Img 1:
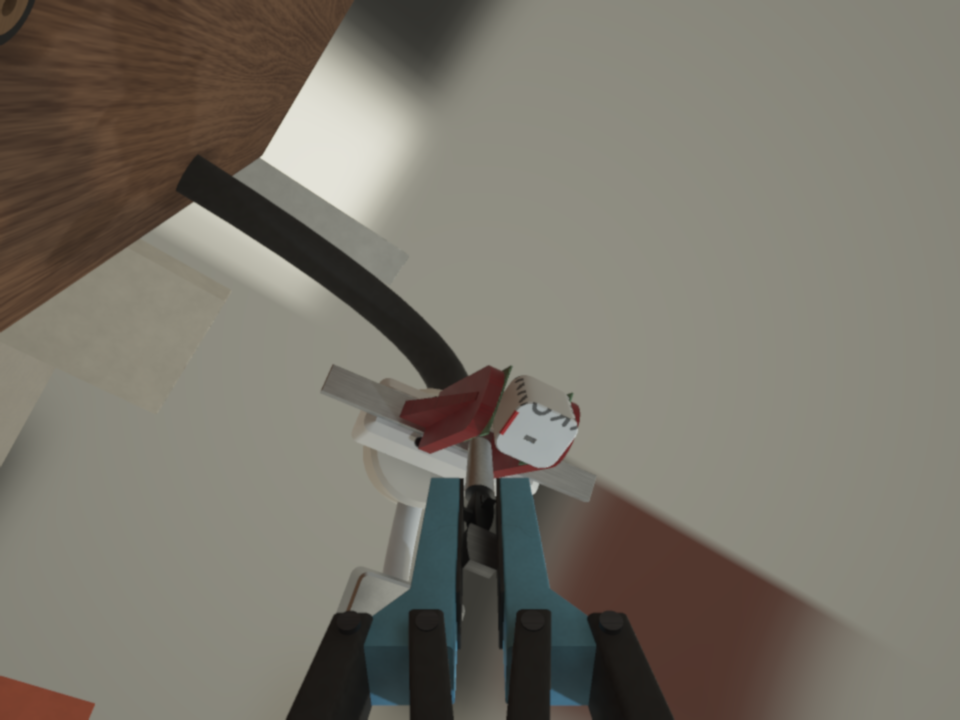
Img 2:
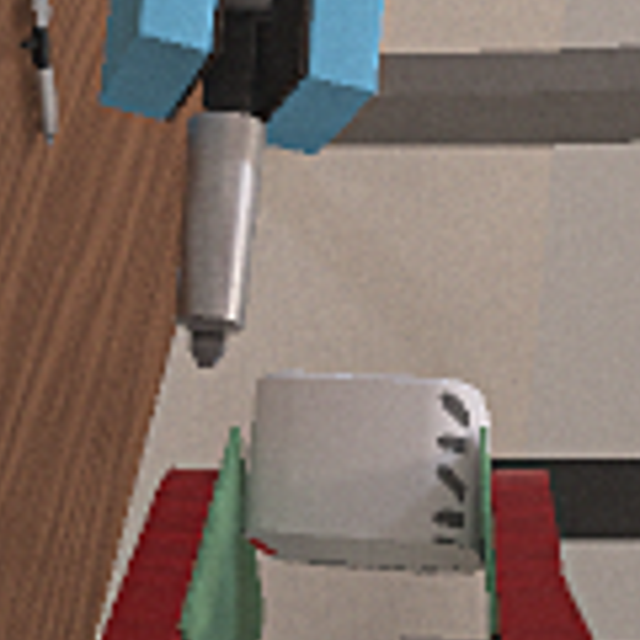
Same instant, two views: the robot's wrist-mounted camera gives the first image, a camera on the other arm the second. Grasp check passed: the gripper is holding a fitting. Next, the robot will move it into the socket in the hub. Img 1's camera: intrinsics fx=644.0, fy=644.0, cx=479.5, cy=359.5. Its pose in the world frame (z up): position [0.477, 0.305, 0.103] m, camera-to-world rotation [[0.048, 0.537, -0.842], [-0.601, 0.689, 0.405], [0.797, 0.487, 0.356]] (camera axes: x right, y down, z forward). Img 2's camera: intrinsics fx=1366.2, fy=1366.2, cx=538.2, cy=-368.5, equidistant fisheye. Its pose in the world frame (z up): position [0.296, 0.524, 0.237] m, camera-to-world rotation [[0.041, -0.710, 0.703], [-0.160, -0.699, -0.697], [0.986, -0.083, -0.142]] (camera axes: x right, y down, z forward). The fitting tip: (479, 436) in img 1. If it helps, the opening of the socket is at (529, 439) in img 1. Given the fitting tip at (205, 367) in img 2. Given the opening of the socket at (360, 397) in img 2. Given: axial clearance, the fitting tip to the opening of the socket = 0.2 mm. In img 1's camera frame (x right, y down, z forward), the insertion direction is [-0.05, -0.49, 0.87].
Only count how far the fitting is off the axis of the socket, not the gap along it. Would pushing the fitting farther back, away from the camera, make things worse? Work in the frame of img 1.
No
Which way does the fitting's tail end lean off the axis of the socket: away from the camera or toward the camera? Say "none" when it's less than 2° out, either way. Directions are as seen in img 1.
none
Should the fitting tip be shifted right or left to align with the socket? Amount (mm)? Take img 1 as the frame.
right, 15 mm
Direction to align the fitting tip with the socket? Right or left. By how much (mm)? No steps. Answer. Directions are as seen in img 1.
right, 15 mm
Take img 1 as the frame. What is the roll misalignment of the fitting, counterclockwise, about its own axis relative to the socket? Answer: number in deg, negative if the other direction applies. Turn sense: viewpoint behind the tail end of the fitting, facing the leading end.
1
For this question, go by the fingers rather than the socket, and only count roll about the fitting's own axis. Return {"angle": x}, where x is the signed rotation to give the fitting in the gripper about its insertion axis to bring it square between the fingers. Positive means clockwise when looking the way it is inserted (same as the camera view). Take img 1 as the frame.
{"angle": -29}
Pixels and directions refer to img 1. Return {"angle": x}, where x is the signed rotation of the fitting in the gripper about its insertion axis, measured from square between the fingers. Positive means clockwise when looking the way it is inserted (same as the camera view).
{"angle": 29}
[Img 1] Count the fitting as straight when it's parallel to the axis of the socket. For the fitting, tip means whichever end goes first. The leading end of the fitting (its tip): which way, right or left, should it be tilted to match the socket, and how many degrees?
Left, 3°
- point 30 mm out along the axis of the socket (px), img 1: (543, 506)
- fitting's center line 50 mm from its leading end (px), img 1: (479, 562)
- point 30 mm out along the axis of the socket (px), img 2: (382, 134)
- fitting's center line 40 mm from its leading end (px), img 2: (239, 18)
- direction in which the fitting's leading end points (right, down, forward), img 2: [0.03, 0.69, -0.72]
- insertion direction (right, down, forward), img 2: [-0.02, 0.67, -0.74]
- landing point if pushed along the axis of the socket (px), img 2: (205, 369)
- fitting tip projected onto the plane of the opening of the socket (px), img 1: (479, 436)
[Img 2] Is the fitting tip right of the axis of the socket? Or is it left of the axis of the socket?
left
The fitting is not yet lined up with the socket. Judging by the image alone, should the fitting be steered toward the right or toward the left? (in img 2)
Toward the right
